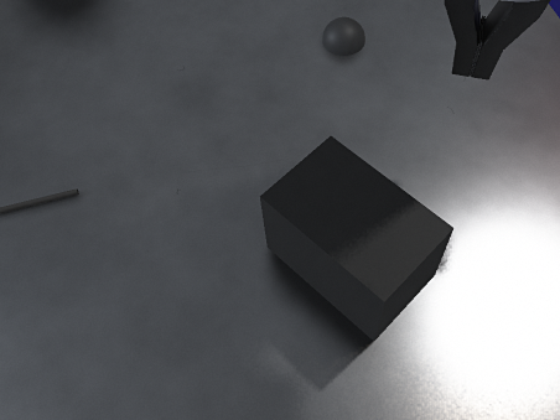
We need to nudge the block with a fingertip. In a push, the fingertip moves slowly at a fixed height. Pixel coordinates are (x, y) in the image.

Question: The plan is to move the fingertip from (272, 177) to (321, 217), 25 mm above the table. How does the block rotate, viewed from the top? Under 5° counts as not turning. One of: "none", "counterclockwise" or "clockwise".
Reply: none
